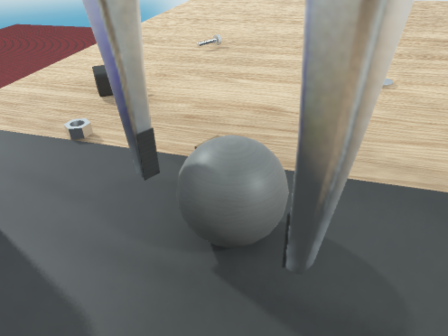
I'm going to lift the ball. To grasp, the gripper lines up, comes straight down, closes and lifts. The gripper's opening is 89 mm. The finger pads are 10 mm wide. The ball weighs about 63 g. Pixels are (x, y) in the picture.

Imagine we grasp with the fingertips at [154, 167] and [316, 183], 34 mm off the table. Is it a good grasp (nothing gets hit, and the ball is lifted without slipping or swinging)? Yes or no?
Yes
